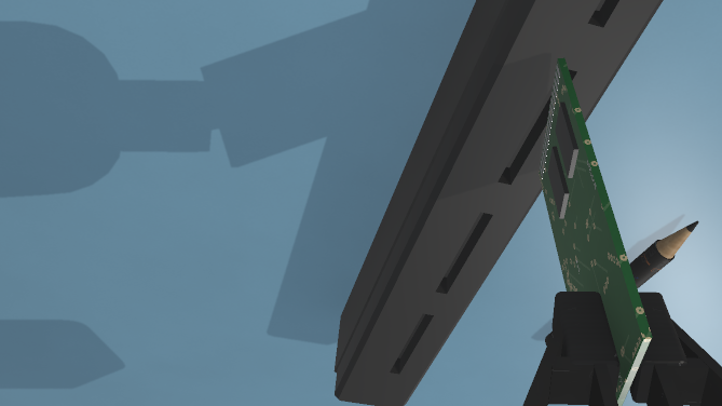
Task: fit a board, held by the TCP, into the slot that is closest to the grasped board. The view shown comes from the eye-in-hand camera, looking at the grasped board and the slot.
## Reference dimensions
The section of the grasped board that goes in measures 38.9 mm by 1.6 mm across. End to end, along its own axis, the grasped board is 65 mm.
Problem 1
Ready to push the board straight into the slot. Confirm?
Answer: Not yet. Tilt the board's tail end 5° left and 3° towards the camera, pivoting on its tip. Roll it 17° clockwise, as seen from its tail end. Shift the board 4 mm left and 5 mm away from the camera. Then slide it straight in.
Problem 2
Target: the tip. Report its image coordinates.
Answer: [550, 119]
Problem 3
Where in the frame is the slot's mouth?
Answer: [534, 130]
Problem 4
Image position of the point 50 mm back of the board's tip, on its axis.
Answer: [602, 312]
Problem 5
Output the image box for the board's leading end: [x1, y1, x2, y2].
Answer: [538, 57, 564, 172]
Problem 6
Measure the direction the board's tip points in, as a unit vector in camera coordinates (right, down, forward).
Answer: [-0.09, -0.70, 0.71]
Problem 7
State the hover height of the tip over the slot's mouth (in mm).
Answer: 2 mm
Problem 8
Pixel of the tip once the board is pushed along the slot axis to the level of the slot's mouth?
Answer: [549, 113]
